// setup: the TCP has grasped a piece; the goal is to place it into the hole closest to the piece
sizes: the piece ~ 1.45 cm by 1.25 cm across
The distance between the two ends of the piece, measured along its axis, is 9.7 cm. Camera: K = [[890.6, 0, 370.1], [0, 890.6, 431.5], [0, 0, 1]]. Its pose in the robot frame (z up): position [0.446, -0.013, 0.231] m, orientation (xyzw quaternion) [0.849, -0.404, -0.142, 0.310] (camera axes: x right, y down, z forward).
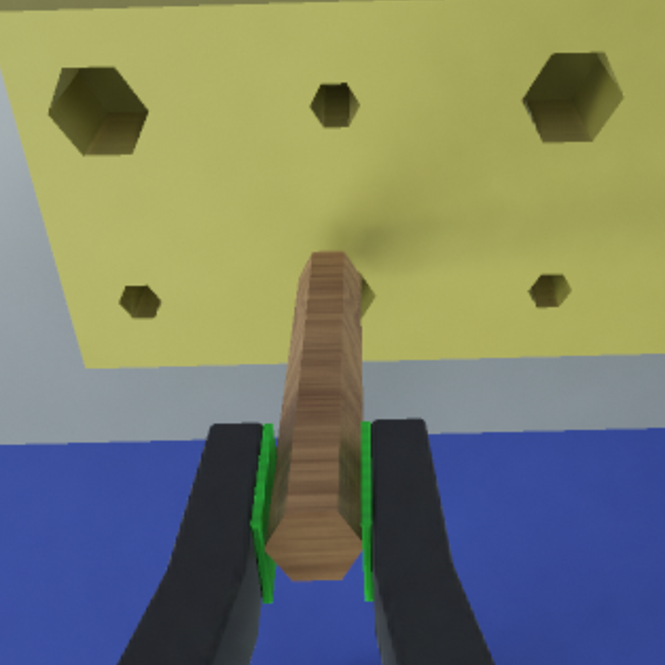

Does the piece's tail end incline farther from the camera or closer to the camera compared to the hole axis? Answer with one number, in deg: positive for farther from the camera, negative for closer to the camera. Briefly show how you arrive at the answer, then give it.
If it were straight, the piece would be seen about 30° from end-on
It's seen about 23° from end-on
Its tail end leans 30 - 23 = 7° closer to the camera, so its leading end points farther from the camera
Answer: -7

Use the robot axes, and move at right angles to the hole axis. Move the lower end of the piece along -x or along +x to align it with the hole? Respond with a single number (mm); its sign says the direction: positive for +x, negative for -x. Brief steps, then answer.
Move right ≈ 3.8 mm, along [0.59, -0.81, 0.00]
Move farther from the camera ≈ 11.5 mm, along [-0.81, -0.59, 0.00]
x: 3.8 × 0.59 + 11.5 × -0.81 = -7.1 mm
Answer: -7.1

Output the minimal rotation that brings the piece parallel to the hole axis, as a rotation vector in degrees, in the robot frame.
[4, -6, 0]

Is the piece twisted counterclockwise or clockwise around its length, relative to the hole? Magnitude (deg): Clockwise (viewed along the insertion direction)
0 deg

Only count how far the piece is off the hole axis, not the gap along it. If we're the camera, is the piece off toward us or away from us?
toward us

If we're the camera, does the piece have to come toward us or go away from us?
away from us

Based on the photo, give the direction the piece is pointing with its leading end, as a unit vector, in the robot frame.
[-0.10, -0.07, -0.99]

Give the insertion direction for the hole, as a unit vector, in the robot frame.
[0.00, 0.00, -1.00]

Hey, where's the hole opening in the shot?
[344, 296]

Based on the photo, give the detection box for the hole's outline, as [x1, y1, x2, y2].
[314, 272, 374, 320]

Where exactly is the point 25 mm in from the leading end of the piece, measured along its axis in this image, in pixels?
[327, 323]

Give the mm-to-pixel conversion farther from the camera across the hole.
3.4

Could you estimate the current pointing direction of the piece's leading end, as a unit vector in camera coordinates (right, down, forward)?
[-0.02, -0.54, 0.84]

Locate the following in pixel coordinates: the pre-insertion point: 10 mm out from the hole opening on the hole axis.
[344, 318]

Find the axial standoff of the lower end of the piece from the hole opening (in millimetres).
10.4

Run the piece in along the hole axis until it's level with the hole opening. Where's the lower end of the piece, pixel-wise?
[330, 255]

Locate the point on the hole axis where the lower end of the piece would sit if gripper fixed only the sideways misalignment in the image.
[344, 319]

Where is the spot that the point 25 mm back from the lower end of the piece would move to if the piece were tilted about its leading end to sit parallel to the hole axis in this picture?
[326, 336]
